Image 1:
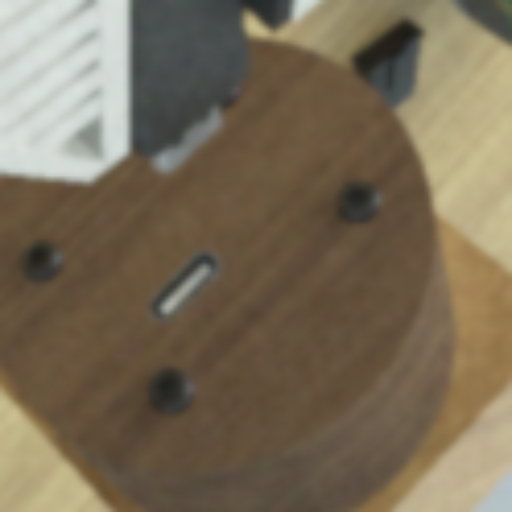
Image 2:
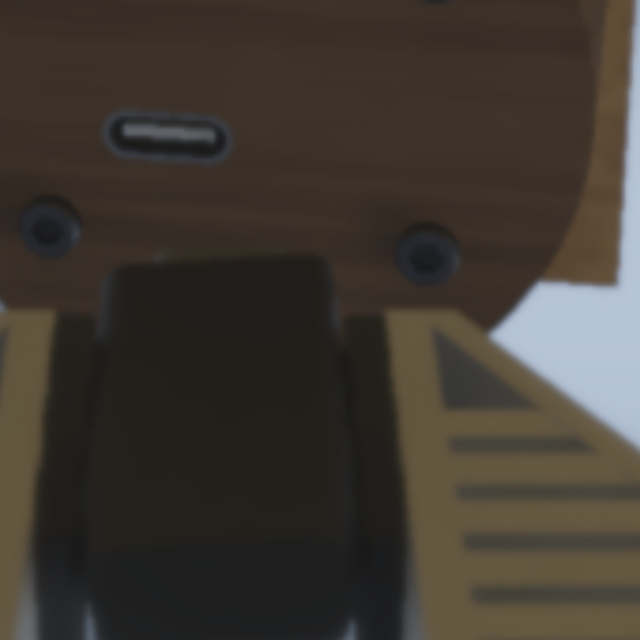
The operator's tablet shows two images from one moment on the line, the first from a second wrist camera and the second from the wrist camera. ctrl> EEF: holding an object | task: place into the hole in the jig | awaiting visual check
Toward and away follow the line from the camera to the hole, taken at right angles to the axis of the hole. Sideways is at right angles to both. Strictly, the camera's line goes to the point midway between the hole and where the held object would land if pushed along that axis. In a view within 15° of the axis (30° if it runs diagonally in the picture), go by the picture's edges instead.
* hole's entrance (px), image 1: [184, 286]
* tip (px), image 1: [186, 143]
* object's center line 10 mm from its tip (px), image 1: [174, 77]
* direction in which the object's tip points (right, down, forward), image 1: [0.11, 0.62, 0.78]
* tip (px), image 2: [220, 260]
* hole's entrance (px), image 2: [167, 136]
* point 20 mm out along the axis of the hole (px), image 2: [107, 251]
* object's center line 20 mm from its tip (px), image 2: [220, 407]
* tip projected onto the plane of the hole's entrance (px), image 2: [272, 137]
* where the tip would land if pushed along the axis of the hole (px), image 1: [231, 233]
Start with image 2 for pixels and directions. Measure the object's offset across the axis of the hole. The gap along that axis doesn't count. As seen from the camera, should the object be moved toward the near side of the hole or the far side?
far
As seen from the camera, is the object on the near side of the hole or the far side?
near
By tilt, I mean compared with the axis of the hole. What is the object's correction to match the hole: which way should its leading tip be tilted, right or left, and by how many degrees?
Right, 8.9 degrees
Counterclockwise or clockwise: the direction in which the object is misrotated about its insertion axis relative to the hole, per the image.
counterclockwise
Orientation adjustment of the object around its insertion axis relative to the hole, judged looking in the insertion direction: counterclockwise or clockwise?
clockwise
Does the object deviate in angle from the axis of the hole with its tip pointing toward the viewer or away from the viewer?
away
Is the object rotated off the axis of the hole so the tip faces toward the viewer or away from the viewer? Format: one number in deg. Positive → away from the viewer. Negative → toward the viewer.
4.8
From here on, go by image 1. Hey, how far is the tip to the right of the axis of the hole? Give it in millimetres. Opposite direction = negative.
7.1
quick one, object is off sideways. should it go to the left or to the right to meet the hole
to the left
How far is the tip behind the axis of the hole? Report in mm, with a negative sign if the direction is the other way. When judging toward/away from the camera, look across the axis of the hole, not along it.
2.6
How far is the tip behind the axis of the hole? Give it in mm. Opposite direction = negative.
2.6
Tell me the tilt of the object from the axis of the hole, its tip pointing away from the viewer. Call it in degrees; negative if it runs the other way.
-3.7
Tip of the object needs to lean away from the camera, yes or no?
Yes
